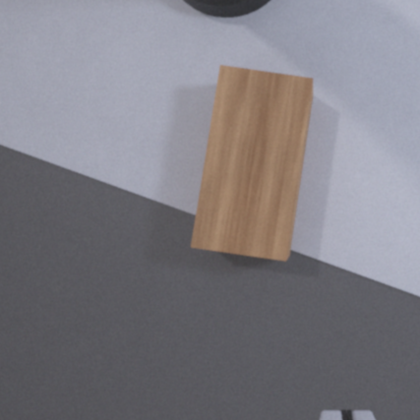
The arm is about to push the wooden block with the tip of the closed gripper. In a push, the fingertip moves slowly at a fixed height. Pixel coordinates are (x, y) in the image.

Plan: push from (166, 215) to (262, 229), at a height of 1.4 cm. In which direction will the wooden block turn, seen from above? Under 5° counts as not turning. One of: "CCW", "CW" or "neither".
CCW
